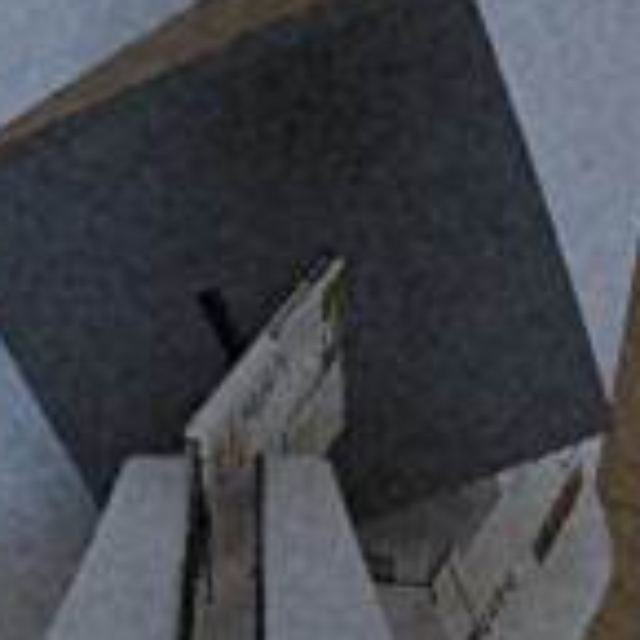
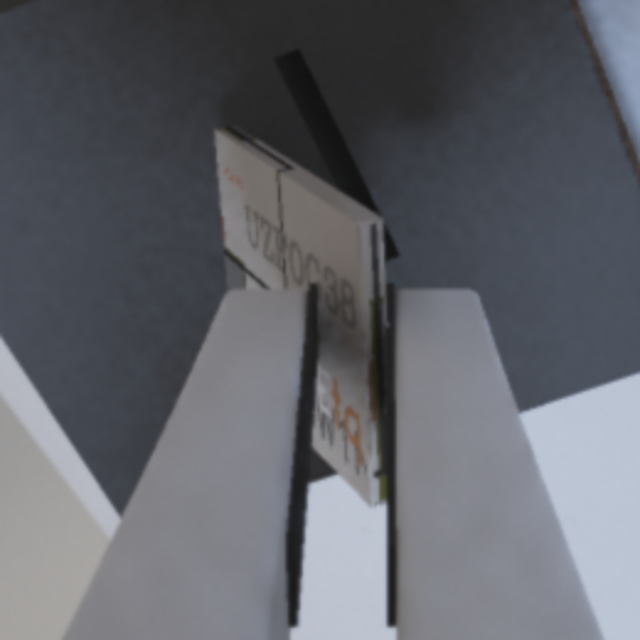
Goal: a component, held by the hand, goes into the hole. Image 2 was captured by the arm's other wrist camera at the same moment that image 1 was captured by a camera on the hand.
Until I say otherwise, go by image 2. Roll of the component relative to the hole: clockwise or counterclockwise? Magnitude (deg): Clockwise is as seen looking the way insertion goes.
23.0 degrees clockwise
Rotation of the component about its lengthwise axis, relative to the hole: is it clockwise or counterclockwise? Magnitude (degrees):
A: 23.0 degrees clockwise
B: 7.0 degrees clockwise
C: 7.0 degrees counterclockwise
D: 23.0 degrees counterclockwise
A
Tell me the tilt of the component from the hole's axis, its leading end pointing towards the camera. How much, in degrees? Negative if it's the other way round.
-15.3
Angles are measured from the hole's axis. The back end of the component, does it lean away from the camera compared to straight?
No
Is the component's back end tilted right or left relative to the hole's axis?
Right
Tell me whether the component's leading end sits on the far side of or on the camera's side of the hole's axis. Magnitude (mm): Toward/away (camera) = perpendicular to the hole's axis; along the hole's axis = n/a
8.2 mm to the far side
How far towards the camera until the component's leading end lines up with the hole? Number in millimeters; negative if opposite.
8.2
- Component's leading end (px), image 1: [335, 343]
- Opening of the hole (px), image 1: [247, 375]
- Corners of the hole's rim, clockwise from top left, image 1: [196, 294], [217, 286], [295, 450], [276, 457]
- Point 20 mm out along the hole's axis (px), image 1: [246, 463]
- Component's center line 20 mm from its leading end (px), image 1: [259, 450]
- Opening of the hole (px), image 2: [339, 161]
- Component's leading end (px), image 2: [233, 246]
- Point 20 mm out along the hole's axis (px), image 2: [332, 268]
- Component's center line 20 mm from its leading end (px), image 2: [316, 316]
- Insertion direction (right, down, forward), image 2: [0.00, -0.46, 0.89]
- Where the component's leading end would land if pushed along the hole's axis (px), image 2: [238, 221]
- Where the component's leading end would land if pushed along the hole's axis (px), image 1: [332, 325]
